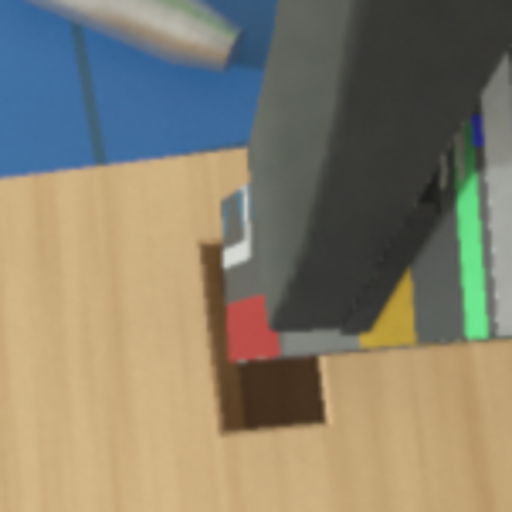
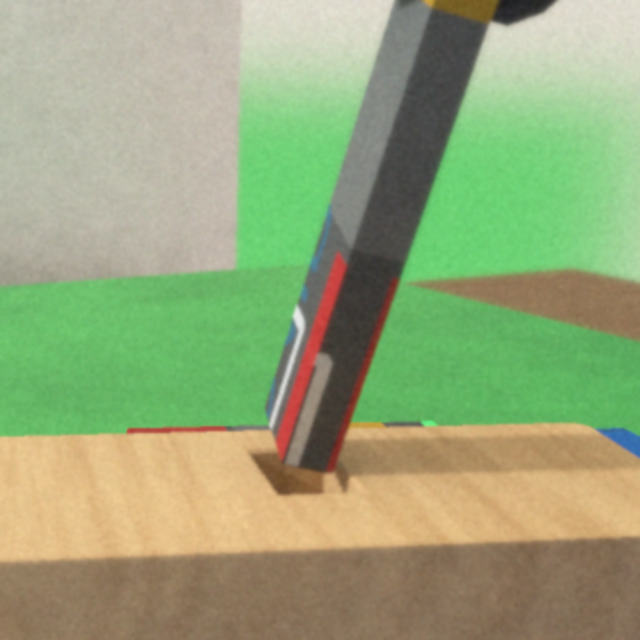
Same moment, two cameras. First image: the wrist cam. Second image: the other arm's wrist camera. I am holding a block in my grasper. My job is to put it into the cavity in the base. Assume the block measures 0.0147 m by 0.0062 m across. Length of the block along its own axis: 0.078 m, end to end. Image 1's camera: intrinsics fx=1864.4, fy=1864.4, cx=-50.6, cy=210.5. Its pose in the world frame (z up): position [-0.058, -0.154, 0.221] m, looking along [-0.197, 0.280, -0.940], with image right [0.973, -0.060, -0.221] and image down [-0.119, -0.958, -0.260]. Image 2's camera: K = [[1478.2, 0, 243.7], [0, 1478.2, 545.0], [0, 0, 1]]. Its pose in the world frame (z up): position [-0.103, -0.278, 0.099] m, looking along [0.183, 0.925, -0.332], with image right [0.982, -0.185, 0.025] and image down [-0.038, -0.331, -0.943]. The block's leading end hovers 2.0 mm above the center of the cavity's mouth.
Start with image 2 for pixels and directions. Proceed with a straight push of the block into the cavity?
No. Swing the block's tail end 15.0 degrees to the left and 7.8 degrees away from the viewer, pivoting on its tip. Turn it 2.1 degrees anticlockwise, as seen from its tail end. Shift the block 4.3 mm toward the viewer. Then slide it straight in.

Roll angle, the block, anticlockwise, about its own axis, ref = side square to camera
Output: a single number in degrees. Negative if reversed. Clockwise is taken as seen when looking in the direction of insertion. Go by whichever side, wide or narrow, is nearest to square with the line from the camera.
16.4
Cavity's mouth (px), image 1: (264,331)
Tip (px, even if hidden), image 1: (257,279)
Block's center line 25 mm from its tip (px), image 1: (315,260)
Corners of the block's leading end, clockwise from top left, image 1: (224,205), (282,203), (291,353), (233,355)
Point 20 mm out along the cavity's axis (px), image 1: (248,282)
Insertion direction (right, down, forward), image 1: [0.22, 0.26, 0.94]
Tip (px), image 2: (296,442)
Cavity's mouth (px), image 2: (303,469)
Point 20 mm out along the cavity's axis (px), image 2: (310,296)
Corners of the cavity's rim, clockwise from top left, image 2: (249,449), (325,447), (363,491), (280,494)
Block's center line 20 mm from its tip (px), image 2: (348,285)
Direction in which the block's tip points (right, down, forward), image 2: [-0.28, 0.85, 0.45]
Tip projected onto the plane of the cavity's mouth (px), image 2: (295,459)
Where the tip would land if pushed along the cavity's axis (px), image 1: (259,284)

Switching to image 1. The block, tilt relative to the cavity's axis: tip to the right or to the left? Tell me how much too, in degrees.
13.5 degrees left

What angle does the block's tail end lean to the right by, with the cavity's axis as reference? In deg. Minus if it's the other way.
13.5

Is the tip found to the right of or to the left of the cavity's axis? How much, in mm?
0.2 mm left

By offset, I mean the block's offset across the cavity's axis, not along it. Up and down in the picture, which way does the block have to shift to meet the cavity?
Down

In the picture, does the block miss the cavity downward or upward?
It misses upward in the picture.
